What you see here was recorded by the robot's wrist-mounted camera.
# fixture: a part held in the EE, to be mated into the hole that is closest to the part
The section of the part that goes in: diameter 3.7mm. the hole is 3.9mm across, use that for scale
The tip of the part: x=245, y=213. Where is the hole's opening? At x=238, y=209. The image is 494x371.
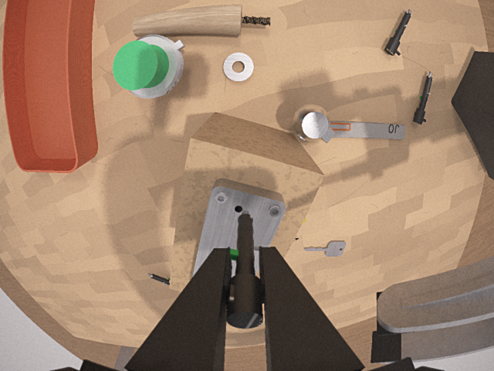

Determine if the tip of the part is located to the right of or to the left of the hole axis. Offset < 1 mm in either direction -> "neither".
Right
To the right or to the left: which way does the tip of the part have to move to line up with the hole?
Left
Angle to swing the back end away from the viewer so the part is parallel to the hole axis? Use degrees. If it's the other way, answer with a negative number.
0
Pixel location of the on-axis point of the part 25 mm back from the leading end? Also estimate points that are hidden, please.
x=245, y=247
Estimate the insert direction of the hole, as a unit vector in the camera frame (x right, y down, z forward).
[0.00, -0.44, 0.90]
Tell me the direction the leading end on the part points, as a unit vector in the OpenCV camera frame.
[0.00, -0.45, 0.89]
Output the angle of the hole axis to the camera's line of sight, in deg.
32°
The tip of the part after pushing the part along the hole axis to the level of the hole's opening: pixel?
x=245, y=208
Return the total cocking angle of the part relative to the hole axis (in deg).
0°
